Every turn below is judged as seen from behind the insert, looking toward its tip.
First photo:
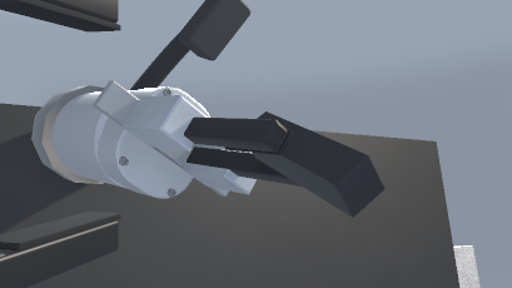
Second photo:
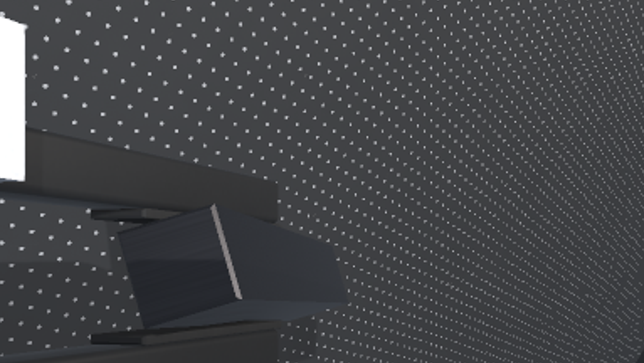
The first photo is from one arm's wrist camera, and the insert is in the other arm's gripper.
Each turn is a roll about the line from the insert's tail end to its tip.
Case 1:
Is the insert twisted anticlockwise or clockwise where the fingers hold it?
Anticlockwise

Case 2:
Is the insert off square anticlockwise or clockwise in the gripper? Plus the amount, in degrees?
Anticlockwise, 17 degrees
